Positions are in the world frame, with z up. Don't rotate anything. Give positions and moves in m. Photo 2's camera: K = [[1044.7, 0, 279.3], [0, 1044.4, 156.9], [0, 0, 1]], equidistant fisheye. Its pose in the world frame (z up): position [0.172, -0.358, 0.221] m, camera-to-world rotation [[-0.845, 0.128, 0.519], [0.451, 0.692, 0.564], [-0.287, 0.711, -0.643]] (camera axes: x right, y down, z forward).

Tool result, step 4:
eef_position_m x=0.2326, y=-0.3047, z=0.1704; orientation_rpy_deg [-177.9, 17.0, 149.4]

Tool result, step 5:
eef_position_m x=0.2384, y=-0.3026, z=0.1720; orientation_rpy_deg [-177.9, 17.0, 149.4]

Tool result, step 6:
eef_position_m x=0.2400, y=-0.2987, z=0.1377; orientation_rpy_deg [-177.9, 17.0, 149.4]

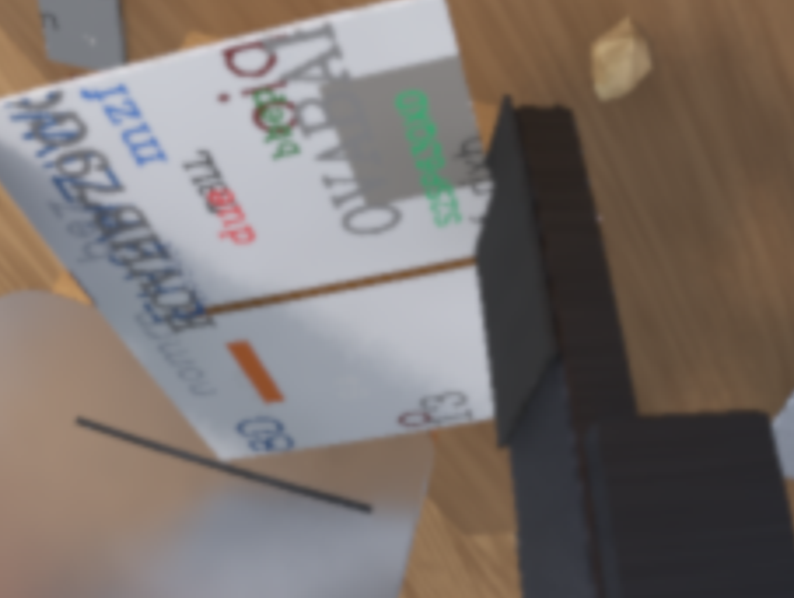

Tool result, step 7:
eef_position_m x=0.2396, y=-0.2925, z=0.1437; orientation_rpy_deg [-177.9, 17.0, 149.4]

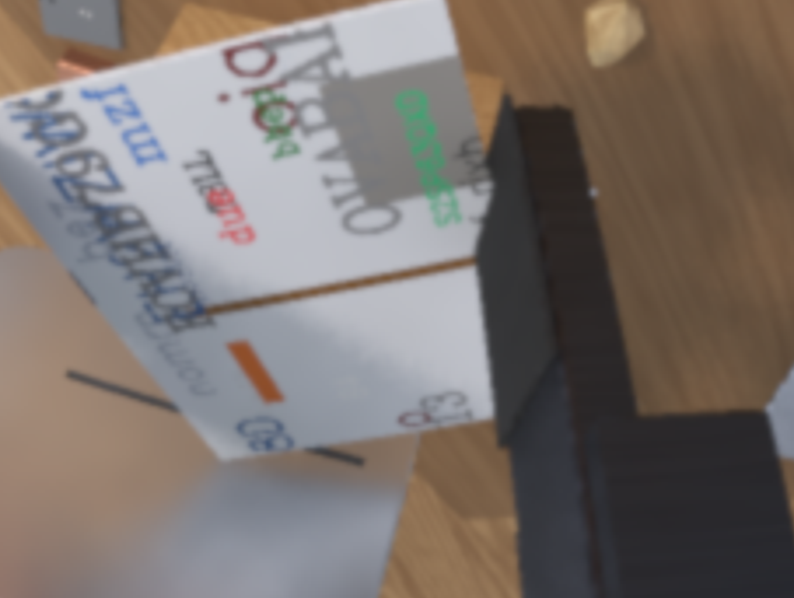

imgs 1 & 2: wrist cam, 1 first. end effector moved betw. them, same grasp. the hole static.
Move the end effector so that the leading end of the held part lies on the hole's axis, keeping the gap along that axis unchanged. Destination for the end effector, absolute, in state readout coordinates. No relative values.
x=0.2638, y=-0.3072, z=0.1440

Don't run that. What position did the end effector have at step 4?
x=0.2326, y=-0.3047, z=0.1704
